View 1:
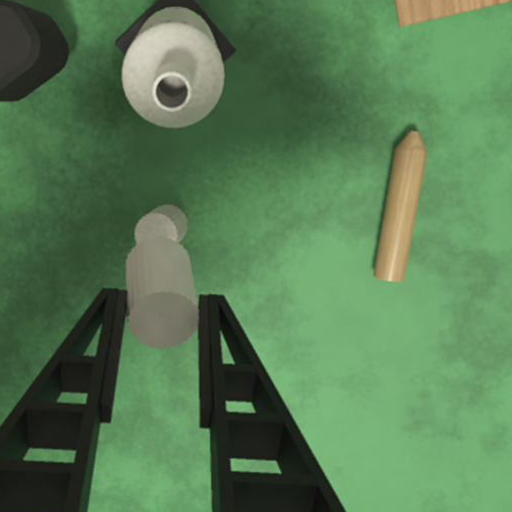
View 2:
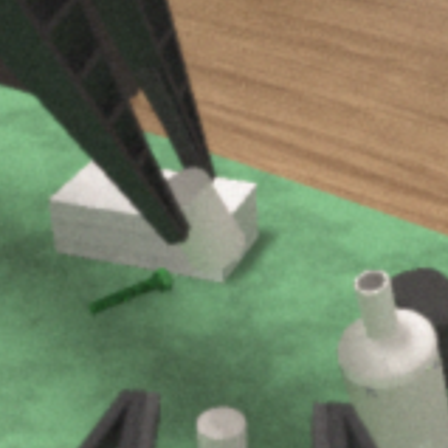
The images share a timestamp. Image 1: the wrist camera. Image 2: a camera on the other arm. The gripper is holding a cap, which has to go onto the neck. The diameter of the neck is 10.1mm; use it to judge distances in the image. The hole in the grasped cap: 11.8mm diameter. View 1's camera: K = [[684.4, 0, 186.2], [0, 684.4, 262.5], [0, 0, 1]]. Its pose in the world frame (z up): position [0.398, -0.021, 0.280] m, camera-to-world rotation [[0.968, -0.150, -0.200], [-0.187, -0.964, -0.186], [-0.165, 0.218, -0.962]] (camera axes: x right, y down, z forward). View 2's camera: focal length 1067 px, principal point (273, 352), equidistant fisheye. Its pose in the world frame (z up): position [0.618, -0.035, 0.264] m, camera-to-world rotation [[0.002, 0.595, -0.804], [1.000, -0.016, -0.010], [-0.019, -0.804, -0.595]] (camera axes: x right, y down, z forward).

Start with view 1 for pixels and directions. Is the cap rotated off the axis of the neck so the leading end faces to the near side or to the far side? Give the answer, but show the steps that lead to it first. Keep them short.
Leading end at (158, 264)
20 mm back along its center line: (162, 309)
If it were straight, that would be at (155, 297)
The difference has a component of 11.3 px to the far side
At about 3.69 px/mm, that's 11.3 / 3.69 = 3.1 mm
Its back end leans asin(3.1 / 20) = 9° that way, so its leading end points to the near side
Answer: Near side
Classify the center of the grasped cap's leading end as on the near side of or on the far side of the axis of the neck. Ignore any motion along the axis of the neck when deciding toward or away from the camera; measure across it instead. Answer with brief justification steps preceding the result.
View 1: leading end at (158, 264), neck at (171, 91)
View 2: leading end at (218, 250), neck at (371, 281)
Let g be the gap along the axis, d the offset away from view 1's camera, and s the offset to the right in view 1
s ≈ 0.3 mm
In view 1 it looks 44.8 mm out along the axis: 0.17 g + 0.99 d = 44.8
In view 2 it looks 19.0 mm out along the axis: 0.76 g + 0.23 d - 0.6 s = 19.0
Solving: g = 12.2 mm, d = 43.2 mm
Answer: Far side
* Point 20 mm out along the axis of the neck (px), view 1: (170, 107)
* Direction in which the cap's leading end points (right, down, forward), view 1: [-0.09, -0.54, 0.83]
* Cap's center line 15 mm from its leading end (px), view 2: (195, 213)
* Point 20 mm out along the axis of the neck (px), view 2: (358, 226)
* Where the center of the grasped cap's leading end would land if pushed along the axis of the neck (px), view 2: (229, 280)
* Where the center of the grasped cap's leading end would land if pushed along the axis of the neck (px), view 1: (159, 247)
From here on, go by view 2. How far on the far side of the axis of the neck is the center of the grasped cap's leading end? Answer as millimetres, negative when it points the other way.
18.7
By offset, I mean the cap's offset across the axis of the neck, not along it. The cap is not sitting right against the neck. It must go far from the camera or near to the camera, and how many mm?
Near to the camera, by 18.7 mm.
